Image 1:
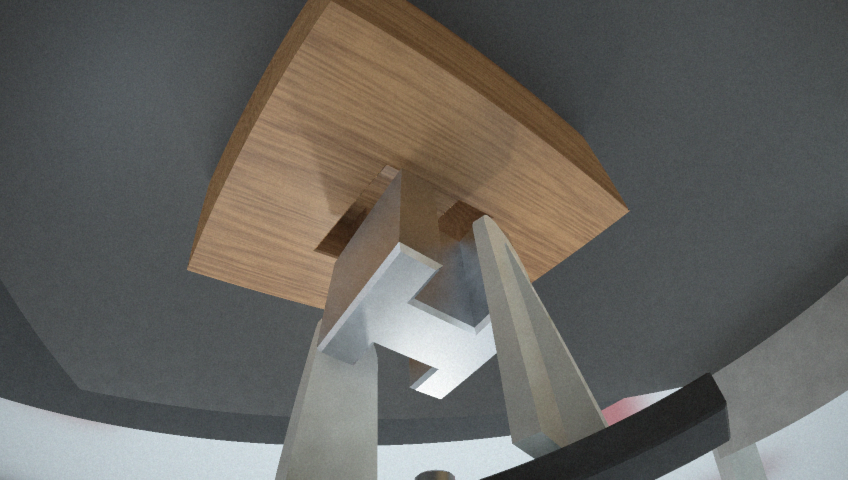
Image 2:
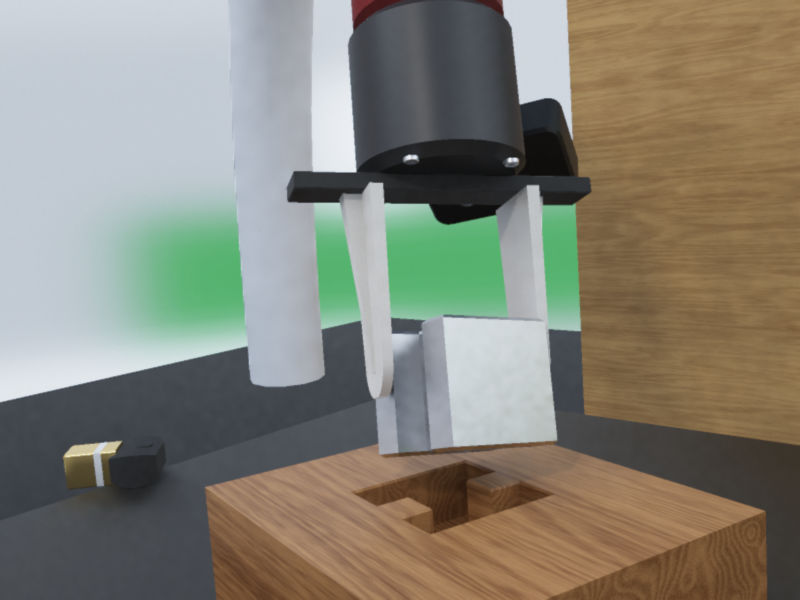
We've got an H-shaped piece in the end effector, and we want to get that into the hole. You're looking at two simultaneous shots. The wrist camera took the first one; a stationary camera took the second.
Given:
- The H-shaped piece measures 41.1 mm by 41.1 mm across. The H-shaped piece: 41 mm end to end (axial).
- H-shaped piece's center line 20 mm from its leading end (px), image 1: (421, 286)
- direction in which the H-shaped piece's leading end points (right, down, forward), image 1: [-0.03, -0.55, 0.83]
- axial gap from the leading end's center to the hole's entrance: 11.8 mm

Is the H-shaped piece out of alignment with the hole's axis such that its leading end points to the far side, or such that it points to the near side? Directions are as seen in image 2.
near side
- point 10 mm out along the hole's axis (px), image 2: (448, 462)

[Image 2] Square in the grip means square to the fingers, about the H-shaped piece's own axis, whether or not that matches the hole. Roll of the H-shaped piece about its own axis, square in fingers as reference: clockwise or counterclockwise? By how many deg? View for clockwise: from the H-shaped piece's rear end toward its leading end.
18.2 degrees counterclockwise

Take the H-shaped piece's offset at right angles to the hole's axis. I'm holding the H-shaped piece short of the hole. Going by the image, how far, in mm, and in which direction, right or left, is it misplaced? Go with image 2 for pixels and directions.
6.3 mm, right

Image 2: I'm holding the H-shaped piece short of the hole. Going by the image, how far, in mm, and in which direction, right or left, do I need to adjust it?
6.3 mm, left
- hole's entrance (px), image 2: (450, 493)

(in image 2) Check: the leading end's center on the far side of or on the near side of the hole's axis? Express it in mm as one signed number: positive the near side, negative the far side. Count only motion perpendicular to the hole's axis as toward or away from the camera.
-5.1

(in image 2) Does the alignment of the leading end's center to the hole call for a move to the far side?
no
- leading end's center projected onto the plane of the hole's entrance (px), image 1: (415, 219)
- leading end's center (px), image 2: (467, 451)

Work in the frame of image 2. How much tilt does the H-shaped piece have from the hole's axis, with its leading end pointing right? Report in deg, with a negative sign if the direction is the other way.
1.2

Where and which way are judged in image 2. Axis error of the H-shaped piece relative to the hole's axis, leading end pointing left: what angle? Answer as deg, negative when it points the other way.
-1.2
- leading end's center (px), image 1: (420, 246)
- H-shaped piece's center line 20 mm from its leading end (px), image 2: (461, 389)
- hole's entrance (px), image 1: (402, 233)
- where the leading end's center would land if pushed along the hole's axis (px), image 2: (469, 486)
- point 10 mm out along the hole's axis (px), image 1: (406, 256)
